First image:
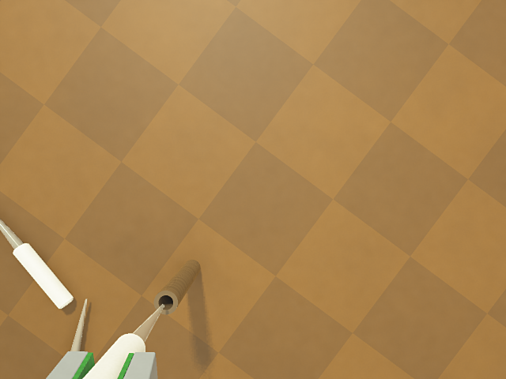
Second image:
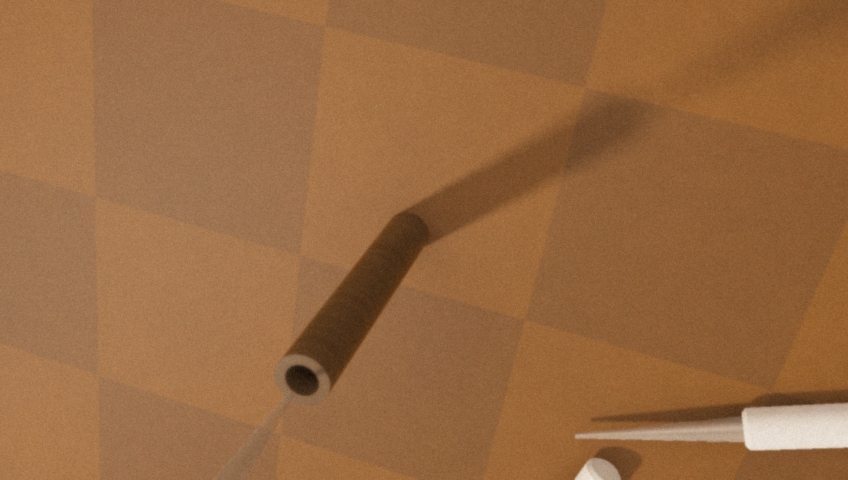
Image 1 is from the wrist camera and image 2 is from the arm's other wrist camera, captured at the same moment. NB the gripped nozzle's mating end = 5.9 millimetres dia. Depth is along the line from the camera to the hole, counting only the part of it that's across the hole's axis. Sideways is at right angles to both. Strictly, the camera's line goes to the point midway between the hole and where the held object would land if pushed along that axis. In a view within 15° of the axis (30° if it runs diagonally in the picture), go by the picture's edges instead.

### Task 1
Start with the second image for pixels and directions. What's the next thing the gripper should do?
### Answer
It's lined up and straight, so push it straight in.
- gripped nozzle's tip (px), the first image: (163, 305)
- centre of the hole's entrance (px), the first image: (165, 302)
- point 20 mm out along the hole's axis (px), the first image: (152, 319)
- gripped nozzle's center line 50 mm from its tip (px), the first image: (118, 364)
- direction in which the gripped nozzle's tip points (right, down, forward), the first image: [0.00, -0.01, 1.00]
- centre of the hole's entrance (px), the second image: (301, 380)
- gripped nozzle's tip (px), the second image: (290, 395)
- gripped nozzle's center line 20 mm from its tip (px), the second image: (236, 471)
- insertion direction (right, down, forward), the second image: [0.27, -0.40, 0.88]
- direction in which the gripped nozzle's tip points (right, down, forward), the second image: [0.27, -0.40, 0.88]
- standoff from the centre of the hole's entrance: 5 mm
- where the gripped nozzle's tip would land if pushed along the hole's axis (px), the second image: (300, 380)
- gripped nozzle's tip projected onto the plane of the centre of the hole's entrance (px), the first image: (165, 302)
